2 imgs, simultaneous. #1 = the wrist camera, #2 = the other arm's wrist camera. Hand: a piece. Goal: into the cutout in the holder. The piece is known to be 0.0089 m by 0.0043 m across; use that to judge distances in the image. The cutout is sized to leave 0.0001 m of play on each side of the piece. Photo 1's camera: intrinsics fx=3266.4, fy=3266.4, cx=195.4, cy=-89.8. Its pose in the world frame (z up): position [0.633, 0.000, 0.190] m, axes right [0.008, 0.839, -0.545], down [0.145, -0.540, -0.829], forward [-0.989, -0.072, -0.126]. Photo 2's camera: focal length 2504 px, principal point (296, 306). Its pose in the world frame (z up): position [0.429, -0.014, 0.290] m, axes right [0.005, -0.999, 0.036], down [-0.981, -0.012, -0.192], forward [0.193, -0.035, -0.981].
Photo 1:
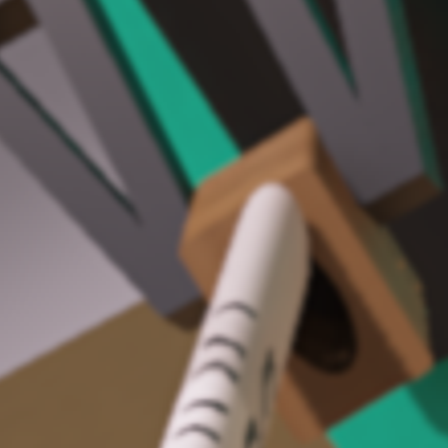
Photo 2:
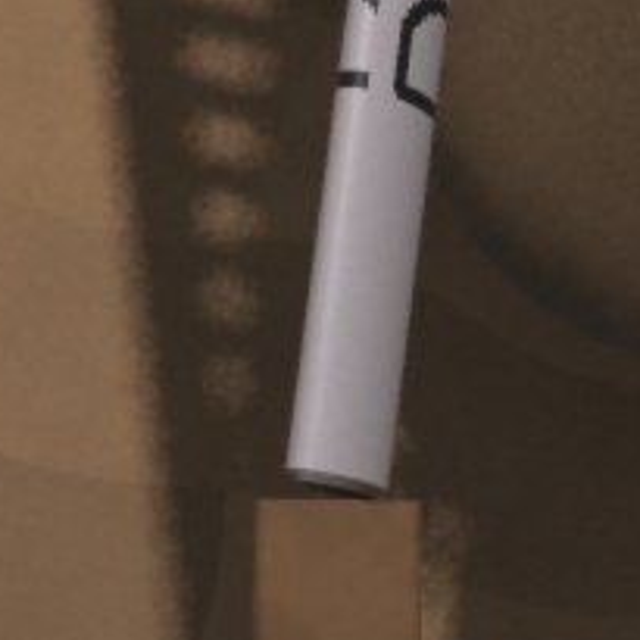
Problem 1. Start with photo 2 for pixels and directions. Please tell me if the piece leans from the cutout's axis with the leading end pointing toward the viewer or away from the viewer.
toward
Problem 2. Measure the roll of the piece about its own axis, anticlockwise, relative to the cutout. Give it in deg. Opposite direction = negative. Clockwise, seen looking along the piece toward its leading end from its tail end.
-34
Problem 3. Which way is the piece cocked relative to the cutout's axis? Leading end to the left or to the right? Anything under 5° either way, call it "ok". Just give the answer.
left
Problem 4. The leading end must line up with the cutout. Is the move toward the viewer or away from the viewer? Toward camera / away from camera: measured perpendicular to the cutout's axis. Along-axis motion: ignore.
away
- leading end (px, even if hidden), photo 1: (272, 255)
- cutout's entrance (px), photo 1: (305, 306)
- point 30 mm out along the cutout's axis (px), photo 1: (299, 418)
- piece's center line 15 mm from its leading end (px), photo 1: (248, 336)
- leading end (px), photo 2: (335, 490)
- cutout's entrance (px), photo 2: (334, 502)
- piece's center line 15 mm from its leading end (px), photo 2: (368, 237)
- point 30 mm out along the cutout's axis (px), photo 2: (337, 2)
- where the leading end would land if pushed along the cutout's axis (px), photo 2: (335, 501)
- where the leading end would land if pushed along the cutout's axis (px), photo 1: (272, 253)
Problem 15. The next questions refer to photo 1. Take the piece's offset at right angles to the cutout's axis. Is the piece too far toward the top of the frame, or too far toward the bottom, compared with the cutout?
Too far toward the top
